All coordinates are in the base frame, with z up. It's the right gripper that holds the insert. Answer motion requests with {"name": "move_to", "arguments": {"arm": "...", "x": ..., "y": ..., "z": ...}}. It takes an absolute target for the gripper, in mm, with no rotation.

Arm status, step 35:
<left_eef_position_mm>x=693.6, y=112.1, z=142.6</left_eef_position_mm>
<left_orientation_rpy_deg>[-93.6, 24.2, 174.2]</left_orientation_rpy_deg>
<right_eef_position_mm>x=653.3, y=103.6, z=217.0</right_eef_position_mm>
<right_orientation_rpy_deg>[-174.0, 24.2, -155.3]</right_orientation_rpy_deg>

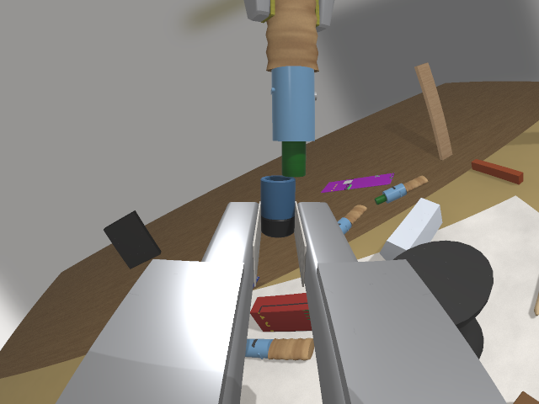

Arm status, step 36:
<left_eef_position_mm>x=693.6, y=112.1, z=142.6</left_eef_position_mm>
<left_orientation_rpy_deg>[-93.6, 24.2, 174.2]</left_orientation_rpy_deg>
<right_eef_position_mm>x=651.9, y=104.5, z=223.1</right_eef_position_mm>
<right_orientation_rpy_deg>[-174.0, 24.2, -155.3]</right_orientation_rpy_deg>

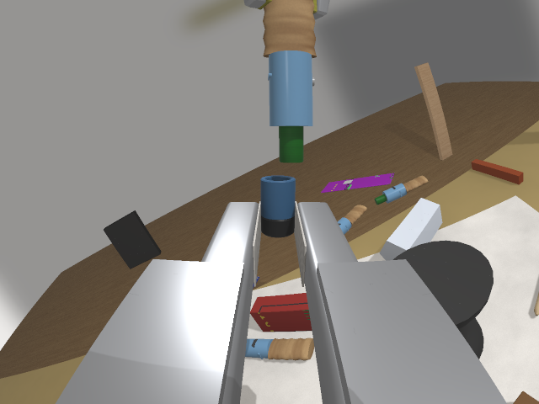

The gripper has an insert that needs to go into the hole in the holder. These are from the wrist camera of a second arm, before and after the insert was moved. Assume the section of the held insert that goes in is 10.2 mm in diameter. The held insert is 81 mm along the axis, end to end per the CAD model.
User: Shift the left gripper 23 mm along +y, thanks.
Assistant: {"name": "move_to", "arguments": {"arm": "left", "x": 693.6, "y": 135.1, "z": 142.6}}

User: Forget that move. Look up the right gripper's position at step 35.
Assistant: x=653.3, y=103.6, z=217.0
